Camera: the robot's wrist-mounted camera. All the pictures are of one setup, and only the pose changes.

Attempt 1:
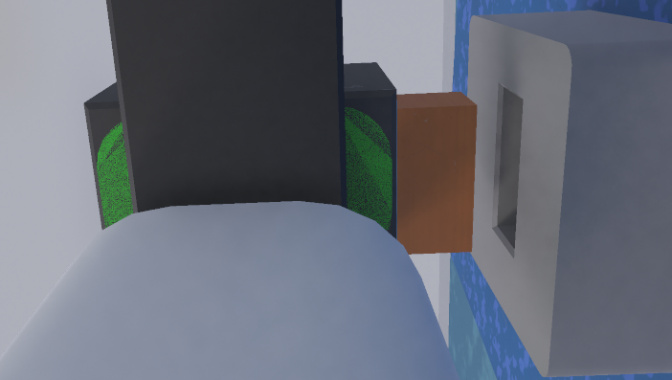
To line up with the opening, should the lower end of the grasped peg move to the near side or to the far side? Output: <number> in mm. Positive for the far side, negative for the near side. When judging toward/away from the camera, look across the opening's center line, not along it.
0
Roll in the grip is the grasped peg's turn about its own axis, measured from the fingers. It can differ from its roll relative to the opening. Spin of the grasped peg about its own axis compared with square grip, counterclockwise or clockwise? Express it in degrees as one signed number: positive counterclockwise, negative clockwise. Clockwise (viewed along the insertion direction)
0
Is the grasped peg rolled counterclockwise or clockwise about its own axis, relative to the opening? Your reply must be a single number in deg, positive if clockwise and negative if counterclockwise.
0
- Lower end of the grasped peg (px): (466, 170)
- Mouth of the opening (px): (506, 168)

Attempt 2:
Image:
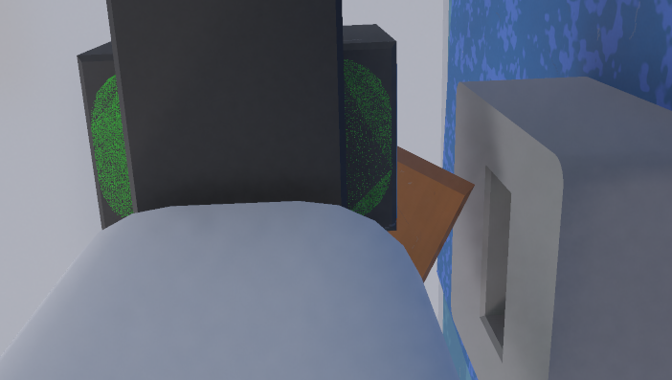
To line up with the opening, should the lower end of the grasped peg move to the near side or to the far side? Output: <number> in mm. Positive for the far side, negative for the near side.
-2
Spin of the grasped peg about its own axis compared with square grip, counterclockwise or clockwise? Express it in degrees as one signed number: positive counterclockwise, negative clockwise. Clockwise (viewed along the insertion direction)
11
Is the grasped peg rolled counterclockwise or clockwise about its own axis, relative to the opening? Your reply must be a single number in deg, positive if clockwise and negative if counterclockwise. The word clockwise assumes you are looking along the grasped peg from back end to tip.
-6
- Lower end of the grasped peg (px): (434, 259)
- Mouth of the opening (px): (493, 261)

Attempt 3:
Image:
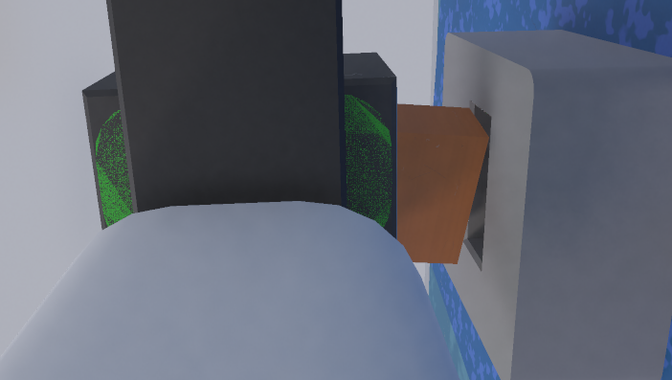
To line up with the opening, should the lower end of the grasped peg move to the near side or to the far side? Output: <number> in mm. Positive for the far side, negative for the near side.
0
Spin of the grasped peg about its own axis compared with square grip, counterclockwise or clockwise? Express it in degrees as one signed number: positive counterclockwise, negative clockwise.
-12
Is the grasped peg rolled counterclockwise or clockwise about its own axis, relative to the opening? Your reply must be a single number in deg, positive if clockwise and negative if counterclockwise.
12
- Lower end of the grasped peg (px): (463, 186)
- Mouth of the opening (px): (475, 184)

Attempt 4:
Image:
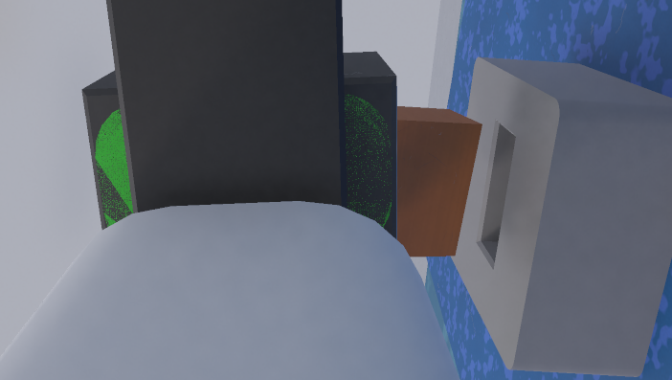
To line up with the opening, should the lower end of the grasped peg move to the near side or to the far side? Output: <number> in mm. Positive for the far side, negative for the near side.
12
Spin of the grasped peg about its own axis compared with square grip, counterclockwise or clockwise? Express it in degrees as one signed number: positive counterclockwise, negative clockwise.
-2
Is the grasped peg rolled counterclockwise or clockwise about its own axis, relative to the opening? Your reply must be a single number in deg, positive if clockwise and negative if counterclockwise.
0
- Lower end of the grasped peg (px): (452, 181)
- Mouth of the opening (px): (494, 193)

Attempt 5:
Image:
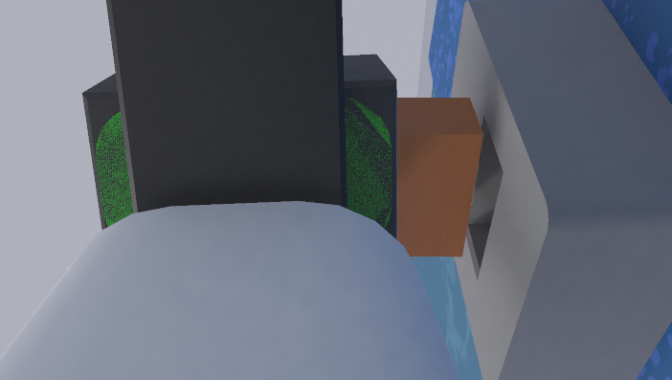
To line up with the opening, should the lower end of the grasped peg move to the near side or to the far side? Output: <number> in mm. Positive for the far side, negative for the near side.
3
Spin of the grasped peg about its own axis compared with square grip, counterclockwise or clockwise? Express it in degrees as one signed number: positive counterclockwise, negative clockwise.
-18
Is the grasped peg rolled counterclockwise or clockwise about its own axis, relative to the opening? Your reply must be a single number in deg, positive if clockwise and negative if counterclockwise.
-9
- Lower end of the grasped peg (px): (466, 179)
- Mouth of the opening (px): (480, 201)
